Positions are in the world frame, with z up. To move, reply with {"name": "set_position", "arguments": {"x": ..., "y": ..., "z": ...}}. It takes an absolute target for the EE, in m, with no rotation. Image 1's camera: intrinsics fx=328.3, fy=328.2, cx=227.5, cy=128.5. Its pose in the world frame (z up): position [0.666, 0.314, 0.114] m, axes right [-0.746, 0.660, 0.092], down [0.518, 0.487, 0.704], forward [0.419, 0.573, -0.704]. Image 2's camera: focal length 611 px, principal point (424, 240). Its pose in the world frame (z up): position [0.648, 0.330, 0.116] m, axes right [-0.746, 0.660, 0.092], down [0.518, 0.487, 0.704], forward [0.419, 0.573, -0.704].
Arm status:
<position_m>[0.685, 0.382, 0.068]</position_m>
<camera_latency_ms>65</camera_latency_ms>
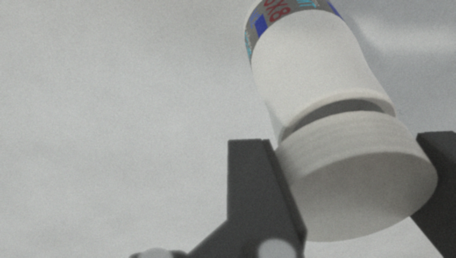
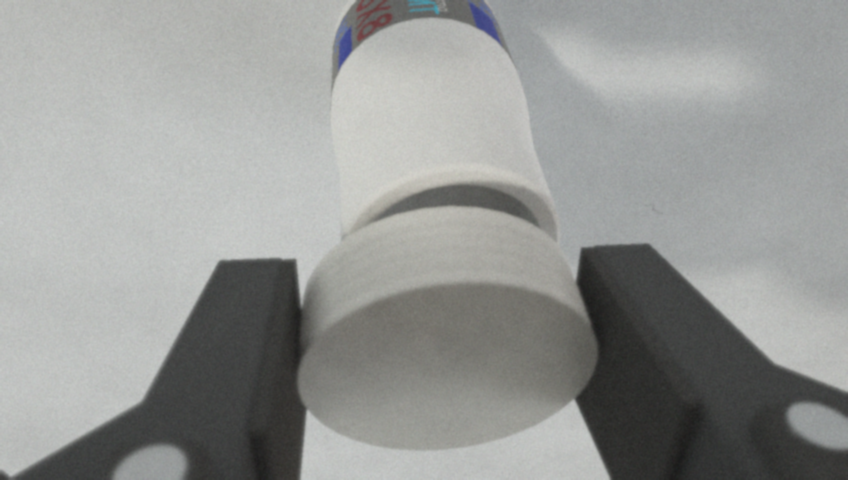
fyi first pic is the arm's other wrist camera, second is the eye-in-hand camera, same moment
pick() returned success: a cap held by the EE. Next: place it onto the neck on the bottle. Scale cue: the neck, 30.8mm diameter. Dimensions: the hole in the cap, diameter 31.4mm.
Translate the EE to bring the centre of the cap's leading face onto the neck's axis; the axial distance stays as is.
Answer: {"name": "set_position", "arguments": {"x": 0.682, "y": 0.383, "z": 0.068}}
